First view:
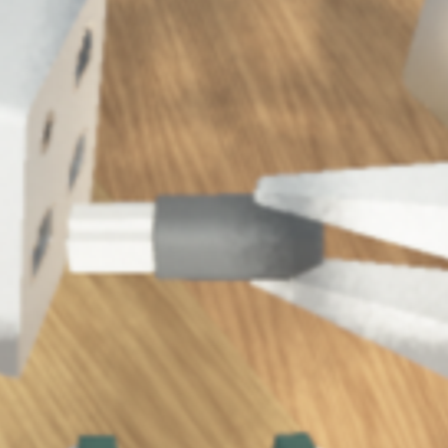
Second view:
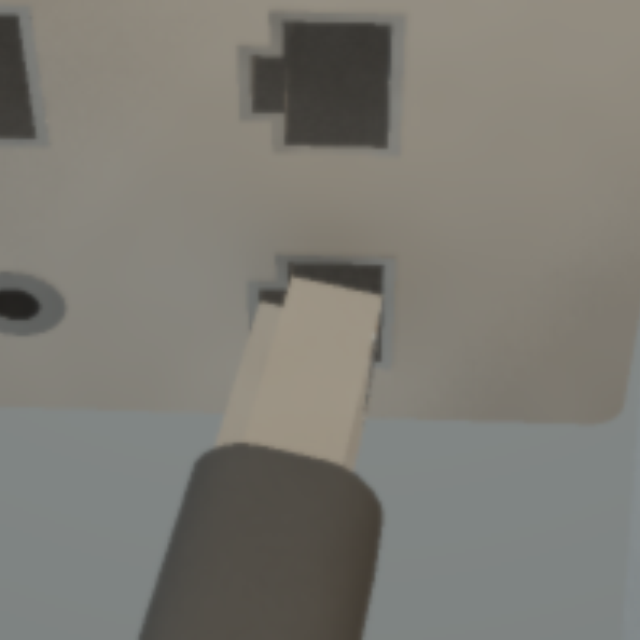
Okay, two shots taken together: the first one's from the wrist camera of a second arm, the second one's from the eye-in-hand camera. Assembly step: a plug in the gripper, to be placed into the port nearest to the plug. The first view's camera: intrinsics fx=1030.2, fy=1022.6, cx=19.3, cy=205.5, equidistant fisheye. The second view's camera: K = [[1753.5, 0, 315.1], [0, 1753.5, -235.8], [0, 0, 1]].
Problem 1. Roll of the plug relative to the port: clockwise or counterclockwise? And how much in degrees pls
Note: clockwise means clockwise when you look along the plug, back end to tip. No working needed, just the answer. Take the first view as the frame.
3 degrees clockwise
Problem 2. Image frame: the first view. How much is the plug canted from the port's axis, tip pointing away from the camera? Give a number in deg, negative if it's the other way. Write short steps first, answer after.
If it were straight, the plug would be seen about 81° from end-on
It's seen about 79° from end-on
Its back end leans 81 - 79 = 2° towards the camera, so its tip points away from the camera
=> 2
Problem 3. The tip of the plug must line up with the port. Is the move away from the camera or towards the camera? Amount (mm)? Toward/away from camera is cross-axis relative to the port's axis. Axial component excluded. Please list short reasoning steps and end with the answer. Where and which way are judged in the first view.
The first view: tip at (73, 236), port at (42, 244)
The second view: tip at (332, 338), port at (335, 313)
Let g be the gap along the axis, d the offset away from the first view's camera, and s the offset downward in the first view
s ≈ -2.6 mm
In the first view it looks 5.2 mm out along the axis: 0.98 g + 0.18 d = 5.2
In the second view it looks -0.2 mm across the axis (right is positive): 0.66 d + 0.75 s = -0.2
Solving: g = 4.8 mm, d = 2.7 mm
=> 2.7 mm towards
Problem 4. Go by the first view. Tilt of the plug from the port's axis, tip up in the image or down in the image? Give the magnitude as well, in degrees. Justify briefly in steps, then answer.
Tip at (73, 236)
30 mm back along its center line: (240, 236)
If it were straight, that would be at (237, 270)
The difference has a component of 33.5 px up in the image
At about 5.64 px/mm, that's 33.5 / 5.64 = 5.9 mm
Its back end leans asin(5.9 / 30) = 11° that way, so its tip points down in the image
=> 11 degrees down
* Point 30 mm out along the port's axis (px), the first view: (207, 279)
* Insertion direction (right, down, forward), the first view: [-0.96, -0.20, 0.21]
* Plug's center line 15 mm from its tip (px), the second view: (285, 516)
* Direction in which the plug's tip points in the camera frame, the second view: [0.21, -0.51, 0.84]
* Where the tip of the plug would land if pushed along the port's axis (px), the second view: (333, 283)
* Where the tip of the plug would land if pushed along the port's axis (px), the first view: (47, 231)
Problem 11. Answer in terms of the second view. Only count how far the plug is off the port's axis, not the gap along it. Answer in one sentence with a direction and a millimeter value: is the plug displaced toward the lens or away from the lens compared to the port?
It is displaced 3.7 mm toward the lens.
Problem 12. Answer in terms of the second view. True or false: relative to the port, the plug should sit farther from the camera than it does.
True
